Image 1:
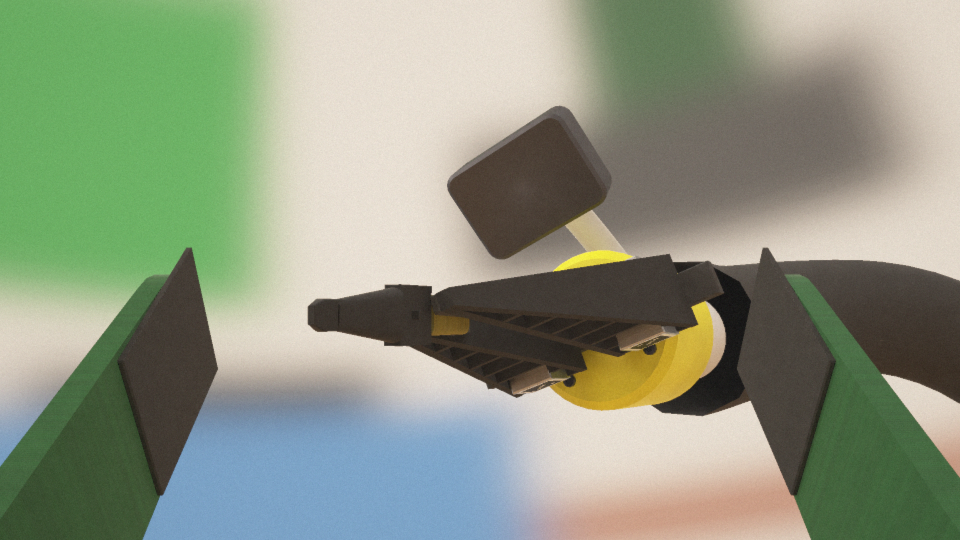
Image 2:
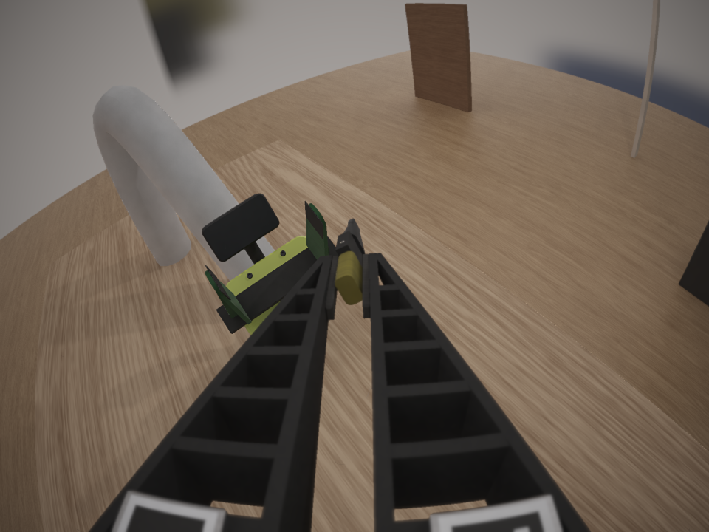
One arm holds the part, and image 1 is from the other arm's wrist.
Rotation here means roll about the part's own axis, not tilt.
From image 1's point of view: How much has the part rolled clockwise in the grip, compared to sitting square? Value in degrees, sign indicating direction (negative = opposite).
+22
